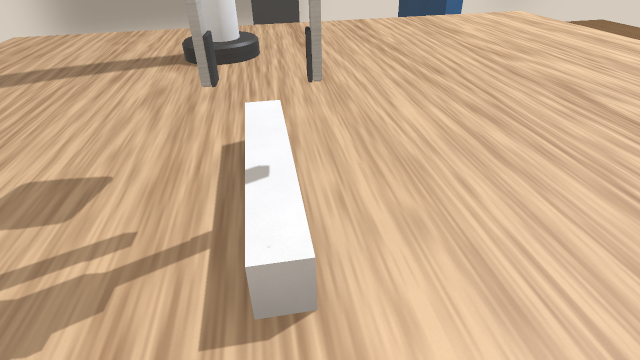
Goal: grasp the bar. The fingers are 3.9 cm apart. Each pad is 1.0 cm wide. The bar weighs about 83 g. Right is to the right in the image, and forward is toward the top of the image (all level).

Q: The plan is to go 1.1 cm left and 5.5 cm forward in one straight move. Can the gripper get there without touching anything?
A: Yes
